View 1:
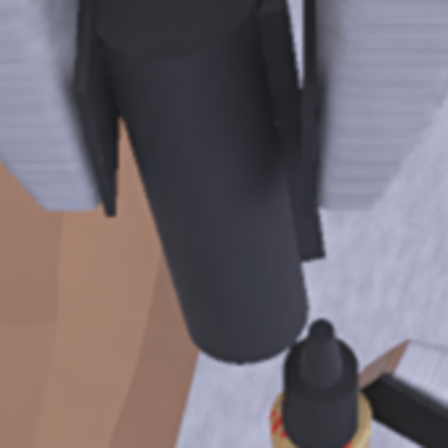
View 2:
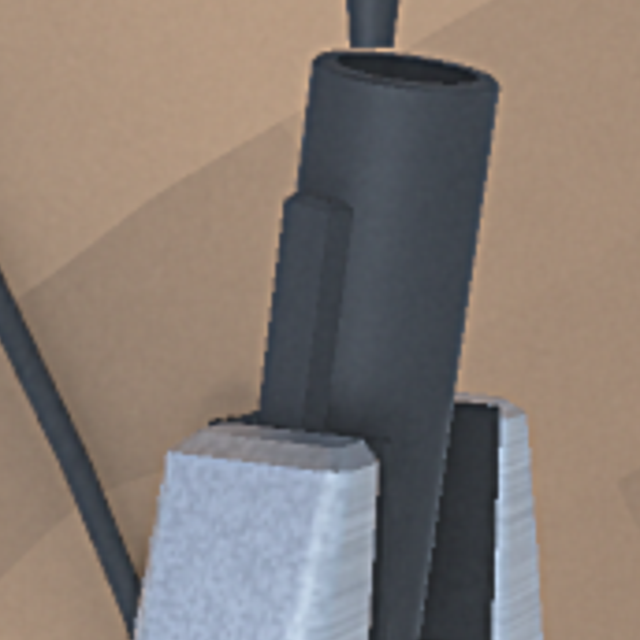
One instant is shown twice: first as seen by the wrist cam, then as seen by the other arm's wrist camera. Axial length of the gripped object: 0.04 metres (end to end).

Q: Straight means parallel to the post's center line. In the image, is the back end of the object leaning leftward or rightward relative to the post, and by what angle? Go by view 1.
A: Leftward, 5°
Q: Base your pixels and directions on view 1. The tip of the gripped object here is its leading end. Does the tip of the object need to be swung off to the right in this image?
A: No.
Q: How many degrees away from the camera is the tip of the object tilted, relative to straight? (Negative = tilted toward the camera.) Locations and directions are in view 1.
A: -10°
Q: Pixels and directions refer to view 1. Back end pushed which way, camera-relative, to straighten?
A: Toward the camera.
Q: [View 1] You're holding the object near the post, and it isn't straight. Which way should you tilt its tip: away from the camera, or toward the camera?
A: away
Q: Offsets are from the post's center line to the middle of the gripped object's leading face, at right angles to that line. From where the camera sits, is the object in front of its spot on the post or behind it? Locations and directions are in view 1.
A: behind
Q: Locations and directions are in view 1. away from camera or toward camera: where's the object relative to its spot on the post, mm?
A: away from camera, 1.6 mm
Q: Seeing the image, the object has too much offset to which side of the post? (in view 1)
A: The left
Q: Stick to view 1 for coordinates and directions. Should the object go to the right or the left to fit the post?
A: It should go to the right.
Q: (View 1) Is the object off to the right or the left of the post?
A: It's off to the left.
